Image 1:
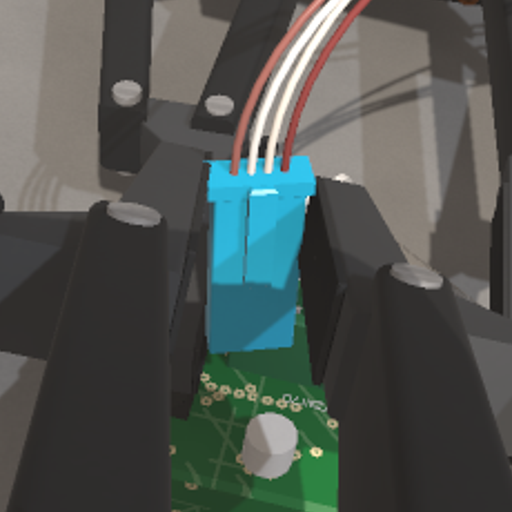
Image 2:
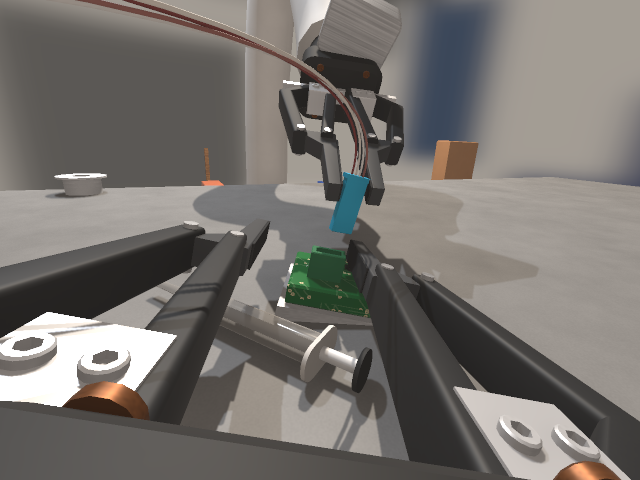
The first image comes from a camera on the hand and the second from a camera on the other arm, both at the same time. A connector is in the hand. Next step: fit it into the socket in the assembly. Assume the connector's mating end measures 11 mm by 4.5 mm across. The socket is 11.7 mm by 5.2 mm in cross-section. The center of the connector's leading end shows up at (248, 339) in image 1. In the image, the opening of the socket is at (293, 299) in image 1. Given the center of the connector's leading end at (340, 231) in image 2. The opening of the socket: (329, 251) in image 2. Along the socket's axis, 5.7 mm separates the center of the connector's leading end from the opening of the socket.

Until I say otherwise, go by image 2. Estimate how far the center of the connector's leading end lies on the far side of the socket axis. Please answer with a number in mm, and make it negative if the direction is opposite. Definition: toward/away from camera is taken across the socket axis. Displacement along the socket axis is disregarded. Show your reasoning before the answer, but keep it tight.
Image 2: leading end at (340, 231), socket at (329, 251)
Image 1: leading end at (248, 339), socket at (293, 299)
Let g be the gap along the axis, d the offset away from image 2's camera, and s the offset to the right in image 2
s ≈ 3.0 mm
In image 2 it looks 10.7 mm out along the axis: 0.94 g + 0.35 d = 10.7
In image 1 it looks -6.3 mm out along the axis: 0.72 g - 0.69 d + 0.08 s = -6.3
Solving: g = 5.7 mm, d = 15.4 mm
Answer: 15.4
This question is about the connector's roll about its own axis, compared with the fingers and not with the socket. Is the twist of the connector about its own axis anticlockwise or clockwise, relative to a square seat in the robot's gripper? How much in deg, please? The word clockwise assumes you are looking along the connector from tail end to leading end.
anticlockwise, 14 degrees
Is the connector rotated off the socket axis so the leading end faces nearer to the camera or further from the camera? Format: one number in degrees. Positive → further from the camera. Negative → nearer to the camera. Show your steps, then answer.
If it were straight, the connector would be seen about 74° from end-on
It's seen about 75° from end-on
Its tail end leans 75 - 74 = 1° further from the camera, so its leading end points nearer to the camera
Answer: -1
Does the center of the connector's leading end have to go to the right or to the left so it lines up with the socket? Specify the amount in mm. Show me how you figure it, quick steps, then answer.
Leading end at (340, 231), socket at (329, 251)
Gap along the axis ≈ 5.7 mm
Pushed straight in, it lands at (337, 242)
Its miss has a component of 6.4 px to the right
Scale that way ≈ 2.11 px/mm
Offset = 6.4 / 2.11 = 3.0 mm
Answer: left, 3.0 mm
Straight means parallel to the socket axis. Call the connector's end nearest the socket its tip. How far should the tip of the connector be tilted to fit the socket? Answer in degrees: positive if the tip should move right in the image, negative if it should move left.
+5°
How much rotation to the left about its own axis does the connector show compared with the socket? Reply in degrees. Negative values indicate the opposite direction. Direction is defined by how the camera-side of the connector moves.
-20
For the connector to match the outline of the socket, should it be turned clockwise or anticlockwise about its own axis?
clockwise
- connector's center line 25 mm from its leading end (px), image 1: (258, 193)
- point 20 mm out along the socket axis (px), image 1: (316, 194)
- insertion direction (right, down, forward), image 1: [-0.16, 0.77, 0.62]
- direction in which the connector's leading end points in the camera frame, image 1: [-0.07, 0.78, 0.62]
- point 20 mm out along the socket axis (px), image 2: (338, 208)
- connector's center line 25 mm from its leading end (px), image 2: (355, 182)
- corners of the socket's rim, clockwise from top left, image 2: (316, 247), (341, 251), (341, 256), (316, 251)
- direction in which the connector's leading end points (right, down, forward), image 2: [-0.27, 0.92, 0.28]
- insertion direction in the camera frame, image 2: [-0.19, 0.94, 0.30]
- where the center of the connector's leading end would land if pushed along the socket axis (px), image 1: (243, 368)
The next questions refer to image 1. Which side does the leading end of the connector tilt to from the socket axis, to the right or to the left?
right
